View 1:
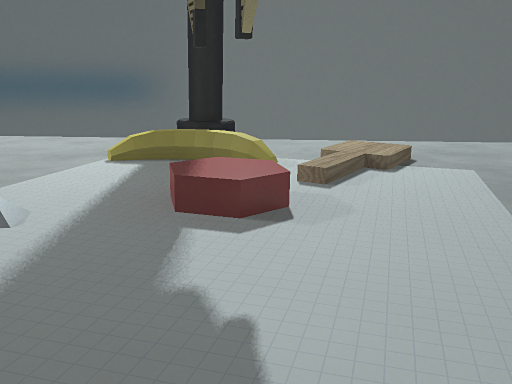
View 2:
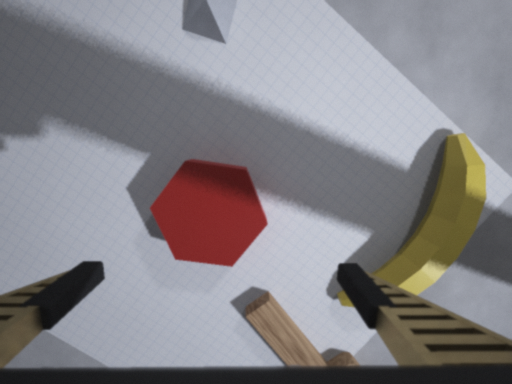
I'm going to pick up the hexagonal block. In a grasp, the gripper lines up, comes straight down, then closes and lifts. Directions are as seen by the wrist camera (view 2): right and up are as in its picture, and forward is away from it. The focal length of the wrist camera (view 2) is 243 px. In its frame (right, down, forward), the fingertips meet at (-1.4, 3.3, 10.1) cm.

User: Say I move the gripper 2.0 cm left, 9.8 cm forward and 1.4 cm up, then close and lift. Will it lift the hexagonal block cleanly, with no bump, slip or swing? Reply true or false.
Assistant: true

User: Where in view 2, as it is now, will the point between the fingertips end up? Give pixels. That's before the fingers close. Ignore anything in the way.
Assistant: (214, 215)
